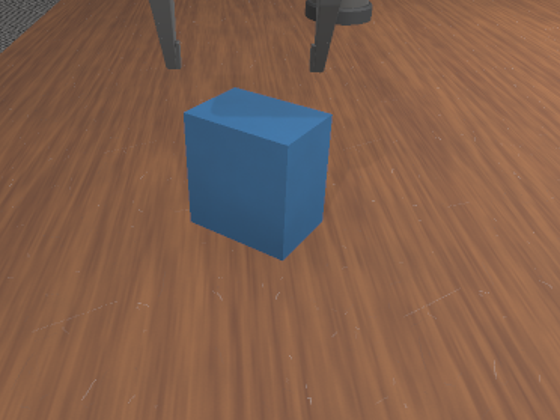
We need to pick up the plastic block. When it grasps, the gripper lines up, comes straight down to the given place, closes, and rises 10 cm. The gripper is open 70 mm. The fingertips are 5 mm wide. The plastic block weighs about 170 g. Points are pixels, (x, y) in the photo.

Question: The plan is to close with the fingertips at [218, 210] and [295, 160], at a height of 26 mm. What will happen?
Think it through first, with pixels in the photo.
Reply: Way in: clear.
The fingers overlap it by 42 mm from their tips.
Width at the pads: 44 mm
Once gripped, the pads press on it head-on.
Weight: about 170 g
Center of mass: [257, 170], 2 mm horizontally from the middle of where it's gripped
The pads can hold that.
Answer: It's held firmly, and lifts cleanly.
